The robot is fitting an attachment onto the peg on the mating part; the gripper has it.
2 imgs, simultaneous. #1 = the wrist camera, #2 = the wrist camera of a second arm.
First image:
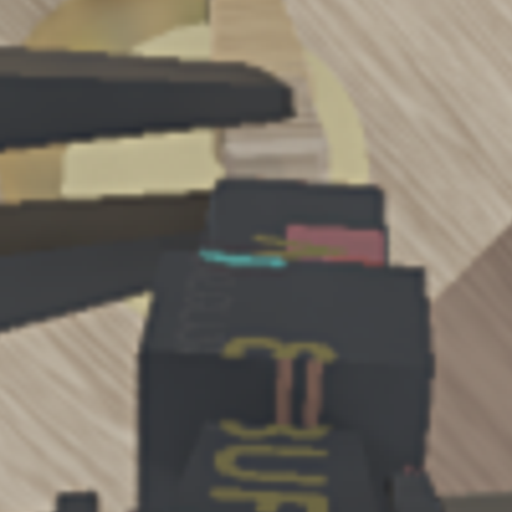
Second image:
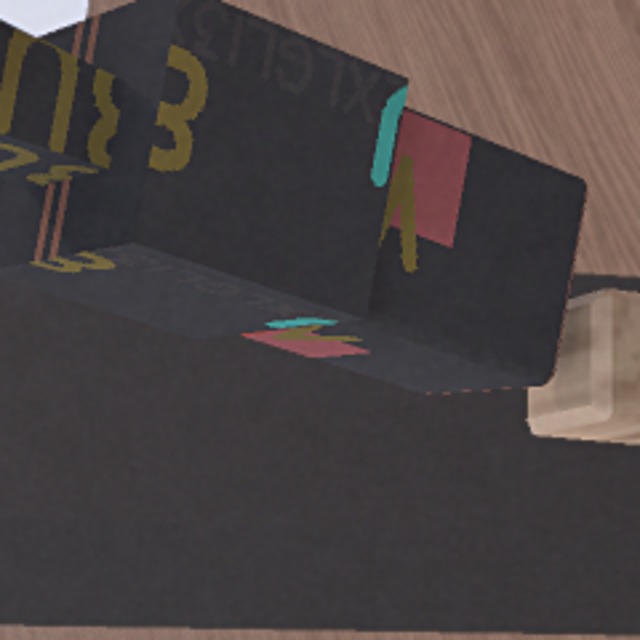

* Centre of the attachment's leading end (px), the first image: [296, 258]
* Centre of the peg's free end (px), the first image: [278, 194]
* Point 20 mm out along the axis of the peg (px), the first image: [290, 253]
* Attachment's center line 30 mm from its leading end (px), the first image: [281, 444]
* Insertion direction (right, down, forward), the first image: [-0.02, -0.31, 0.95]
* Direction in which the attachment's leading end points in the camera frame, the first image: [0.06, -0.46, 0.89]
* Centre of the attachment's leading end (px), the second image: [504, 290]
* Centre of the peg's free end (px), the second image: [558, 362]
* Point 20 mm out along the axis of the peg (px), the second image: [292, 332]
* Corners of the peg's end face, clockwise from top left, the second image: [526, 318], [592, 299], [592, 407], [526, 422]
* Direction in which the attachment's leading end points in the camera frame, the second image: [0.82, 0.15, 0.55]
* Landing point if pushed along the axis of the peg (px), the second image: [549, 296]
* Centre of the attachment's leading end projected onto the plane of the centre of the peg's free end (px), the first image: [294, 248]

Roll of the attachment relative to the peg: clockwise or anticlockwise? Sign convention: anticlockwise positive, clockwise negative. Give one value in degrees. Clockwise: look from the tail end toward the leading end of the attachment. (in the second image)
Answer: -5

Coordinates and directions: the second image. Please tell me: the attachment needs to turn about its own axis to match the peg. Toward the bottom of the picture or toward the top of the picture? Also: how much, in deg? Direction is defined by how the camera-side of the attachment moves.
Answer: Up, 5°

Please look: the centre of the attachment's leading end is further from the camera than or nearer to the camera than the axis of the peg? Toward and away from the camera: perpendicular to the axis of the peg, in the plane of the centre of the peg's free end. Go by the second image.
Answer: Further

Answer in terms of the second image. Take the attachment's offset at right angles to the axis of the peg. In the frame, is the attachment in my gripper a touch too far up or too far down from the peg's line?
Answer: up

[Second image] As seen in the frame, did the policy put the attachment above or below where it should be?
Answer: Above

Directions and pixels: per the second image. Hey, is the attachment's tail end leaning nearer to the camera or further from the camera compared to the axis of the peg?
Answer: Nearer

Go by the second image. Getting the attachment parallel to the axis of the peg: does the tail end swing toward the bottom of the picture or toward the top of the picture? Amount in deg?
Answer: Down, 9°

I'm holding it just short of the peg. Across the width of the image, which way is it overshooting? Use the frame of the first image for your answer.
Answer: To the right.

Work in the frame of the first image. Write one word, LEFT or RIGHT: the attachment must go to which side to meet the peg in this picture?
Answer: LEFT

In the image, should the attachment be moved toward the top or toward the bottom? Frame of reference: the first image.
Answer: Top

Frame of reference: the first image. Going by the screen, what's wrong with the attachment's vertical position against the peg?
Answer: It's low
